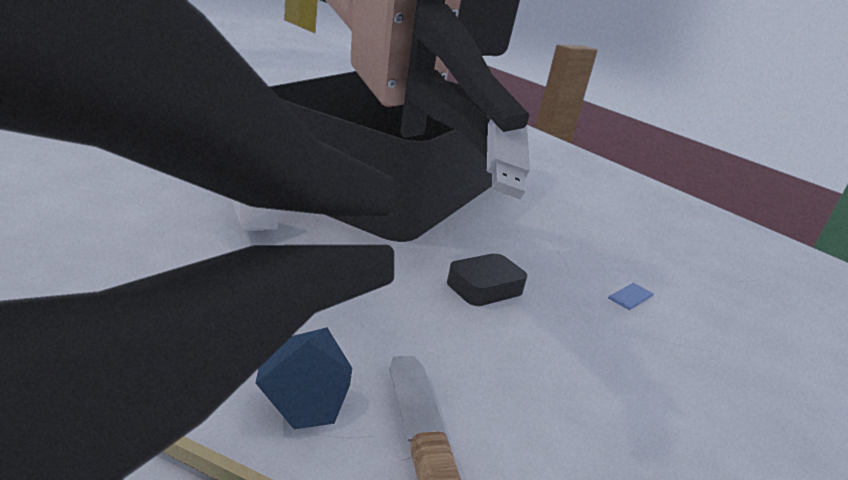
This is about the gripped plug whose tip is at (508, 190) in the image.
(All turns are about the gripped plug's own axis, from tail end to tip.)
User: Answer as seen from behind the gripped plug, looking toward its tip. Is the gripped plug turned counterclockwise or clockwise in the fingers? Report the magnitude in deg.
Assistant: Counterclockwise, 12.3 degrees
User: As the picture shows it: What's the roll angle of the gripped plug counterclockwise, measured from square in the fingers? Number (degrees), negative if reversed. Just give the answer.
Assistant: -12.3
